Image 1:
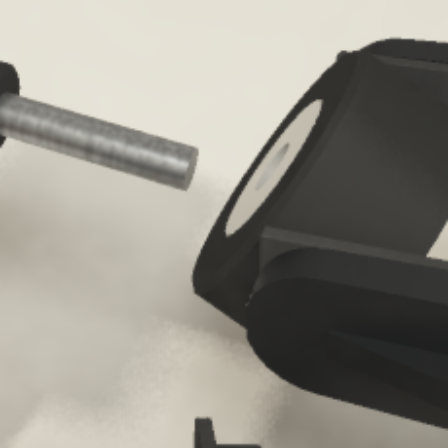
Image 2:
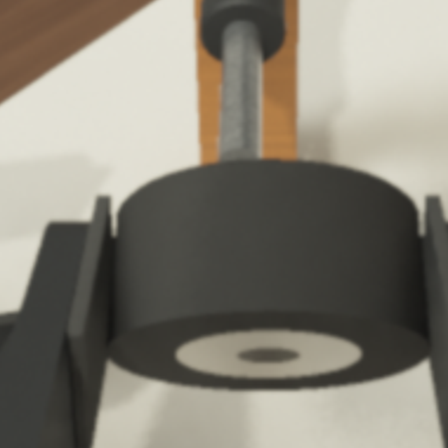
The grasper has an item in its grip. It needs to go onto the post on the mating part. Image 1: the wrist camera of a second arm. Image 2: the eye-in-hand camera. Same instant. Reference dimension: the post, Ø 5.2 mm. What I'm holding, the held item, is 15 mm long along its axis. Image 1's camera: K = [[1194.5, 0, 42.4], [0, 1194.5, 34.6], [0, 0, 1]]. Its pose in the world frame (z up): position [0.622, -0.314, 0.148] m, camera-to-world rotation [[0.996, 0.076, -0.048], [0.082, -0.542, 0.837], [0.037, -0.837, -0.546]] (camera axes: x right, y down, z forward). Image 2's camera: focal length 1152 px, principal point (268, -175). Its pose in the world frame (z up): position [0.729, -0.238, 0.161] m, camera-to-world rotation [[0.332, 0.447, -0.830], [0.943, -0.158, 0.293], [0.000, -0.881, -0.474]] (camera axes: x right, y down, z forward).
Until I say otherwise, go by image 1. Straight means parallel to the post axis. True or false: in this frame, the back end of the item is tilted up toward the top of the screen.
False

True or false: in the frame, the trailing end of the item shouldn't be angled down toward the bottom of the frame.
True

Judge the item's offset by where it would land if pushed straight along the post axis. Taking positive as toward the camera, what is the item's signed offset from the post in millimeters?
-1.9 mm

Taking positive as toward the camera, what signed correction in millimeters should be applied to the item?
+1.9 mm

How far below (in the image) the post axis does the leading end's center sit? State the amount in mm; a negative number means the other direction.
-2.9

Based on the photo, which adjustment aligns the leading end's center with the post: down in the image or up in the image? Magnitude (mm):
down, 2.9 mm

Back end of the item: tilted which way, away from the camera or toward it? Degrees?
Away from the camera, 15.7°
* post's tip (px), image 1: (191, 169)
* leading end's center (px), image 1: (272, 166)
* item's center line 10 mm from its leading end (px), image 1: (346, 218)
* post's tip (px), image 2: (239, 164)
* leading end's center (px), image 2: (267, 213)
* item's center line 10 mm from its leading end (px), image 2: (268, 308)
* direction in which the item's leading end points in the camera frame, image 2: [-0.01, -0.79, 0.61]
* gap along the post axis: 8.4 mm
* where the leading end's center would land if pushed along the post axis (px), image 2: (267, 157)
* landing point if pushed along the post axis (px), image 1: (200, 146)

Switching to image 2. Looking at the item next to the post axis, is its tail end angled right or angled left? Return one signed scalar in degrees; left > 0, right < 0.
-0.3
